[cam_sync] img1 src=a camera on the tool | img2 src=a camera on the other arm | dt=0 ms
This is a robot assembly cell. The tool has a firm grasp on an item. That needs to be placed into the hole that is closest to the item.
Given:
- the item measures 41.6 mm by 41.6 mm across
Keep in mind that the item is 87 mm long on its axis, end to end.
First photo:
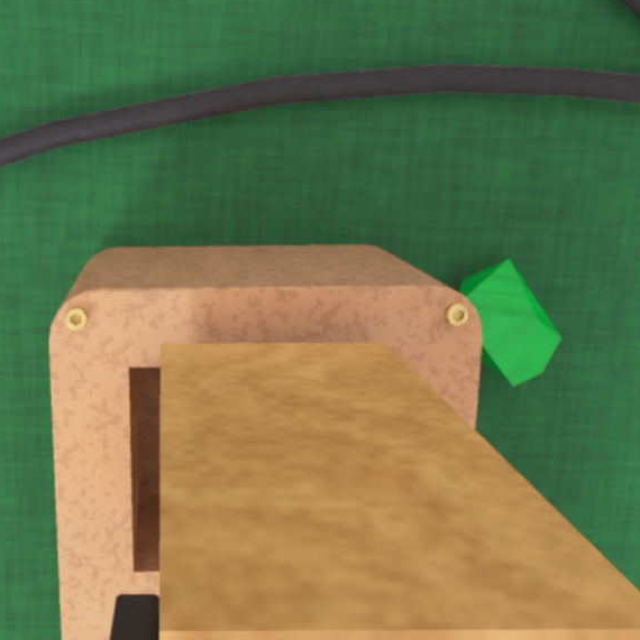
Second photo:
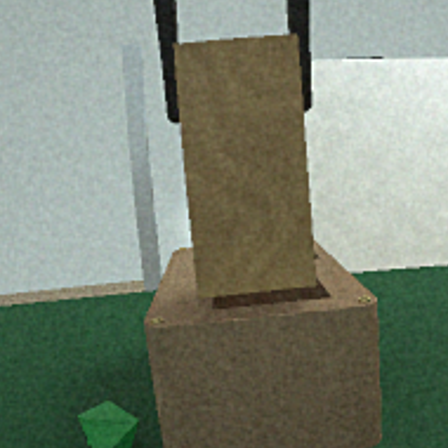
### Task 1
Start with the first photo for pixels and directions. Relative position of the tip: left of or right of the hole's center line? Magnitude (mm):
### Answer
6.7 mm right
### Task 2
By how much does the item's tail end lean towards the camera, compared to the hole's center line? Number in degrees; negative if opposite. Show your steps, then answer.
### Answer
If it were straight, the item would be seen about 23° from end-on
It's seen about 24° from end-on
Its tail end leans 24 - 23 = 1° farther from the camera, so its tip points closer to the camera
Final answer: -1
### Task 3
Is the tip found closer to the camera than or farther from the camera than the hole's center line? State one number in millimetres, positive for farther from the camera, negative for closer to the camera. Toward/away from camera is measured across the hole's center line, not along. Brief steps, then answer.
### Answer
The first photo: tip at (270, 449), hole at (240, 471)
The second photo: tip at (254, 279), hole at (267, 290)
Let g be the gap along the axis, d the offset away from the first photo's camera, and s the offset to the right in the first photo
s ≈ 6.7 mm
In the first photo it looks -3.0 mm out along the axis: 0.41 g + 0.91 d - 0.04 s = -3.0
In the second photo it looks 4.3 mm out along the axis: 0.97 g + 0.22 d - 0.07 s = 4.3
Solving: g = 6.2 mm, d = -5.8 mm
Final answer: -5.8
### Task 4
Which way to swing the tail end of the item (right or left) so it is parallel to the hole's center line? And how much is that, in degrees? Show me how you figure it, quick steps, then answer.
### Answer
Tip at (270, 449)
50 mm back along its center line: (320, 598)
If it were straight, that would be at (317, 596)
The difference has a component of 2.3 px right
At about 7.73 px/mm, that's 2.3 / 7.73 = 0.3 mm
Its tail end leans asin(0.3 / 50) = 0° that way
Final answer: 0°
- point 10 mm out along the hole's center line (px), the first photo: (245, 493)
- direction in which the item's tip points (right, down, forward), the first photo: [-0.01, -0.22, 0.98]
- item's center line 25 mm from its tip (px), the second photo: (248, 214)
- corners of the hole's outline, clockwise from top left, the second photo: (212, 284), (313, 274), (332, 297), (212, 309)
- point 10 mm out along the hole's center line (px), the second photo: (265, 265)
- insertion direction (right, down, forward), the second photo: [0.07, 0.96, 0.26]
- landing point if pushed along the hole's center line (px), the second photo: (256, 295)
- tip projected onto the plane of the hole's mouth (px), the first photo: (266, 437)
